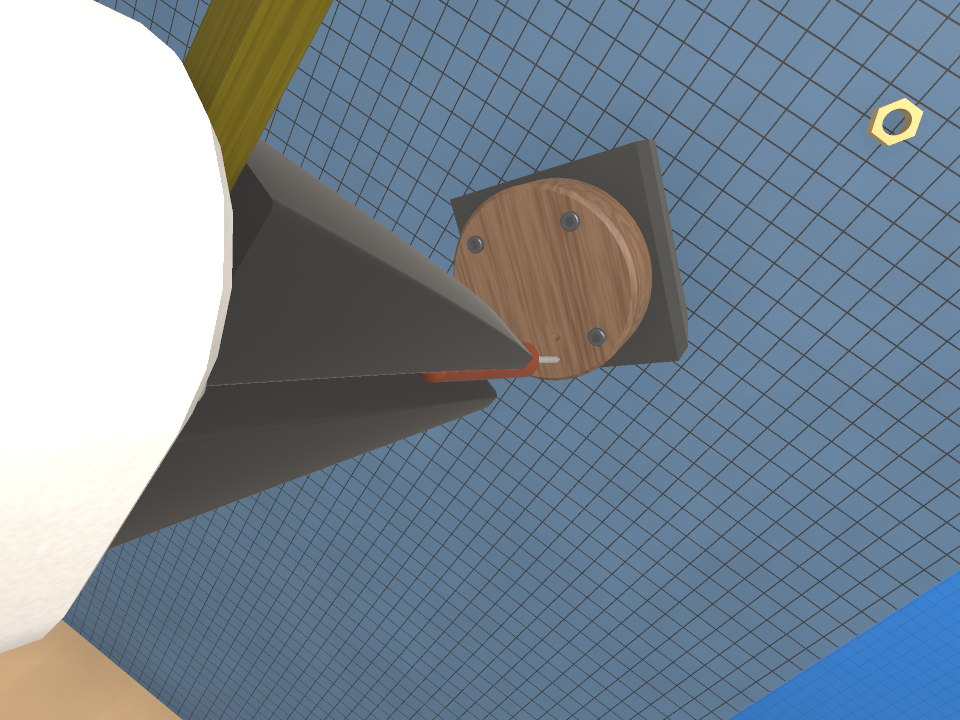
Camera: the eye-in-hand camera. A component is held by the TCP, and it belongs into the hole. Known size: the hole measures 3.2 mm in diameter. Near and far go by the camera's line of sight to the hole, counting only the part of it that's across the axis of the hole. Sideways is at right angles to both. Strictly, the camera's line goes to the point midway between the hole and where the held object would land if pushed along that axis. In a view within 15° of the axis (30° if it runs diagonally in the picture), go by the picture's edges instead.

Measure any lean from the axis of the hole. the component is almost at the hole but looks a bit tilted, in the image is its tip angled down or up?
its tip is angled down.
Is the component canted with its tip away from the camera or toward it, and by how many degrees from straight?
Tip away from the camera, 12°
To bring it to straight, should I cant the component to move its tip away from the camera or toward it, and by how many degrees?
Tip toward the camera, 12°
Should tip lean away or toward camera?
toward
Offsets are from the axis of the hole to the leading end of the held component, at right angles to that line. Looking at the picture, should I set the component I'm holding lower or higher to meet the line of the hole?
higher
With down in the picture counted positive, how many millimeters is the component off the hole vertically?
6.9 mm
